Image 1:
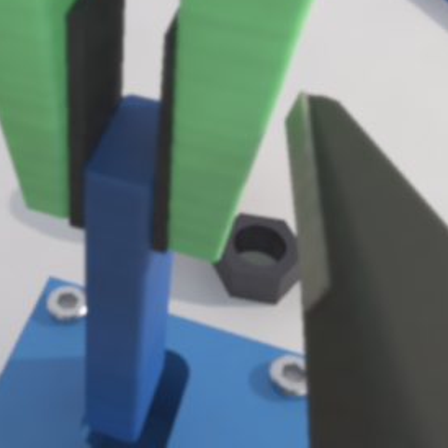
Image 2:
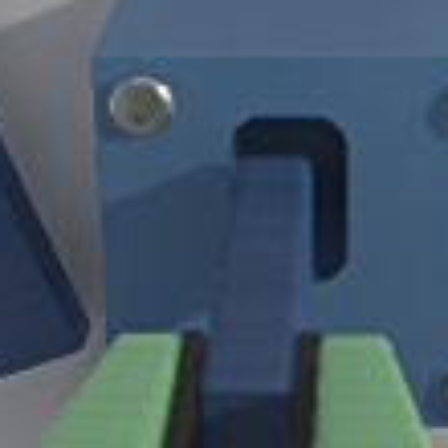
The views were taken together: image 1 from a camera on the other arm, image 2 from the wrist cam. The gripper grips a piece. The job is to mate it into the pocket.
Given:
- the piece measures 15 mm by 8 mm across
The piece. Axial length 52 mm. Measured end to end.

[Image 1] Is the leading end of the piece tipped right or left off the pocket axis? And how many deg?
0 degrees
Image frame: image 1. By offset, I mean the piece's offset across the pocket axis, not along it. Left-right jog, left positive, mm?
-2 mm
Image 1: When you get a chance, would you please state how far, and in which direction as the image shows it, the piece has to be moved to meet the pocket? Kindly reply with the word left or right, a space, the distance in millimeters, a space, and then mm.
right 2 mm
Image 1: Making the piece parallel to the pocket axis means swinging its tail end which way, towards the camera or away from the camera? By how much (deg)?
0 degrees
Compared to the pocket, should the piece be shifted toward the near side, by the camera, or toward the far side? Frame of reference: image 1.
Toward the far side, 1 mm.
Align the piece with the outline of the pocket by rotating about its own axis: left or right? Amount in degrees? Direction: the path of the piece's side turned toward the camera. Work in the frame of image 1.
0 degrees
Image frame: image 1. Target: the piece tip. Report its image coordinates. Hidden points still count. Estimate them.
(125, 393)
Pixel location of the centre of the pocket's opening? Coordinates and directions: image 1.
(136, 398)
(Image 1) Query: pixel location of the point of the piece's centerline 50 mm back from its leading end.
(136, 149)
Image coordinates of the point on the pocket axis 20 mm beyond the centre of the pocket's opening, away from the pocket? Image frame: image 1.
(140, 316)
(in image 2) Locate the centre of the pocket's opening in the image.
(289, 201)
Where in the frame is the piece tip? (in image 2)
(275, 219)
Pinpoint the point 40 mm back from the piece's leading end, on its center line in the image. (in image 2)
(254, 396)
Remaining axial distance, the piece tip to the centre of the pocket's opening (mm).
2 mm
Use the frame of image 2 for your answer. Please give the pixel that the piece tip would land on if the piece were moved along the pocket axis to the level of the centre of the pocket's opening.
(276, 210)
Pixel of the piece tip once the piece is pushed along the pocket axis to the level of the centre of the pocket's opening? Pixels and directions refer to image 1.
(124, 401)
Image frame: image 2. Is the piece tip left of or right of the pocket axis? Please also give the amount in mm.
Left, 1 mm
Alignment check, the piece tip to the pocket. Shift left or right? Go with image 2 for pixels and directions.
Right
